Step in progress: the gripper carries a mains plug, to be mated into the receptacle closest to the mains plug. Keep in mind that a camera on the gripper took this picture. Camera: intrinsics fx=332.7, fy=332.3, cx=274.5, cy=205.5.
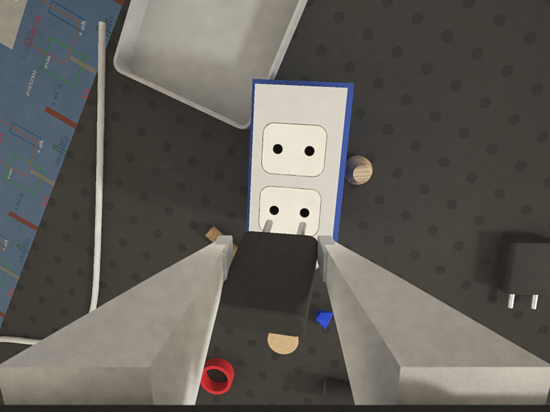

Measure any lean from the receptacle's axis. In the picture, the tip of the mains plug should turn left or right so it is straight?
left

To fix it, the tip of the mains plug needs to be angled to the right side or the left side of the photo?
It needs to be angled to the left side.

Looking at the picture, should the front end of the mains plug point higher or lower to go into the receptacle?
lower

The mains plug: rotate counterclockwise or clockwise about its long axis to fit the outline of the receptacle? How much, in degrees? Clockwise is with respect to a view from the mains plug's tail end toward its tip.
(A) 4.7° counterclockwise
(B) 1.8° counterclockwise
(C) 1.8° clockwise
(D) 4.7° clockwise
D

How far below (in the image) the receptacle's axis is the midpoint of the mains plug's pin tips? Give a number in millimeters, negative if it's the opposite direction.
1.4

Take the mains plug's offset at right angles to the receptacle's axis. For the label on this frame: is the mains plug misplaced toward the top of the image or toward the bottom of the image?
Bottom

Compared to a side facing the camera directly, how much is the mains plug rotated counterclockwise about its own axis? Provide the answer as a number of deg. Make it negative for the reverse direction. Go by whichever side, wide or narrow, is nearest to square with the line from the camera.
16.5

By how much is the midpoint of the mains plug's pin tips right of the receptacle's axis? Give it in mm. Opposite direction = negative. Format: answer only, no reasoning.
-0.2
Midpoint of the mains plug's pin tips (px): [286, 222]
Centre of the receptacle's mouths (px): [289, 211]
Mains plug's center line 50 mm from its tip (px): [265, 295]
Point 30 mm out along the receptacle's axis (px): [285, 224]
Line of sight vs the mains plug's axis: 42.2°
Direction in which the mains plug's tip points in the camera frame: [0.21, -0.61, 0.77]

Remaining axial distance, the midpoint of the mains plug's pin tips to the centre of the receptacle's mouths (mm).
Can't tell exactly when looking along the axis: about 10 to 32 mm. A side view would help.
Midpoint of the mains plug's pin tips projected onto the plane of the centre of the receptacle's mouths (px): [288, 213]
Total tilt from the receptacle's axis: 26.0°
